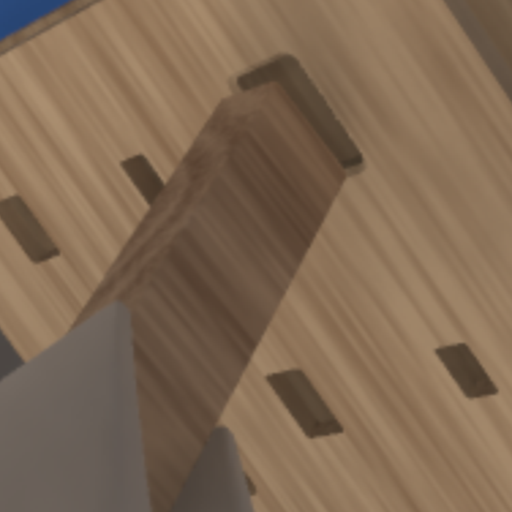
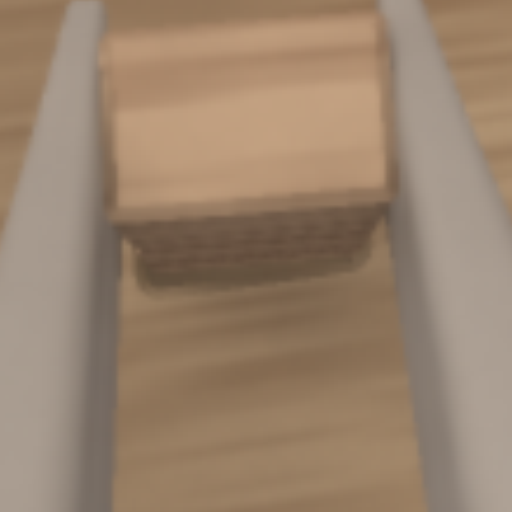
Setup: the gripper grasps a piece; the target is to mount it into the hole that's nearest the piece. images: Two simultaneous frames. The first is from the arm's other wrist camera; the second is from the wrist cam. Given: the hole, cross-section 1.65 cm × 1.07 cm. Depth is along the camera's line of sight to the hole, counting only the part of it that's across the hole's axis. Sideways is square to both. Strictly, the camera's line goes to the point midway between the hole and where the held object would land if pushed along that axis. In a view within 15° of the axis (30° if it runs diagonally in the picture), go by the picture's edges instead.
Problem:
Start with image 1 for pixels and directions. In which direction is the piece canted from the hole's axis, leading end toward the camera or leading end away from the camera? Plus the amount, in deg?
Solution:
Toward, 3 deg

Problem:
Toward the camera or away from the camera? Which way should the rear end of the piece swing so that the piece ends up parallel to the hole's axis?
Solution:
Toward

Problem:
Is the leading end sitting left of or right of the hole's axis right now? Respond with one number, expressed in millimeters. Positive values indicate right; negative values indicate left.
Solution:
-0.1

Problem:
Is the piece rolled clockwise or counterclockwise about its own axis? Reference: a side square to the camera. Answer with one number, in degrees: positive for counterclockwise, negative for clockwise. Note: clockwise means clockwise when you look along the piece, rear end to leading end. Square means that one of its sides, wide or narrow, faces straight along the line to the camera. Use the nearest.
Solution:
-31

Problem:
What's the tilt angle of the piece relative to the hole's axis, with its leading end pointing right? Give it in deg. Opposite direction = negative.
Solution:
-7

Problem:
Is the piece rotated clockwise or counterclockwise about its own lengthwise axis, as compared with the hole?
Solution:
Clockwise
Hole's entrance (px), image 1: (295, 123)
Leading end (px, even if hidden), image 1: (285, 134)
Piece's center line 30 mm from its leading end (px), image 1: (179, 313)
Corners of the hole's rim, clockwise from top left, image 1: (230, 82), (289, 56), (363, 165), (302, 186)
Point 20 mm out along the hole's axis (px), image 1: (216, 217)
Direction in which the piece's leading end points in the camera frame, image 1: [0.43, -0.55, 0.71]
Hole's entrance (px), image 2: (248, 199)
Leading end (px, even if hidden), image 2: (252, 194)
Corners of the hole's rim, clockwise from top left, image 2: (133, 140), (345, 112), (363, 258), (147, 289)
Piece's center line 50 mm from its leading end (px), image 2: (248, 128)
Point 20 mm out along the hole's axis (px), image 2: (285, 172)
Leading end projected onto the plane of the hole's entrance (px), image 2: (248, 197)
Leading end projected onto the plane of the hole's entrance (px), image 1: (295, 123)
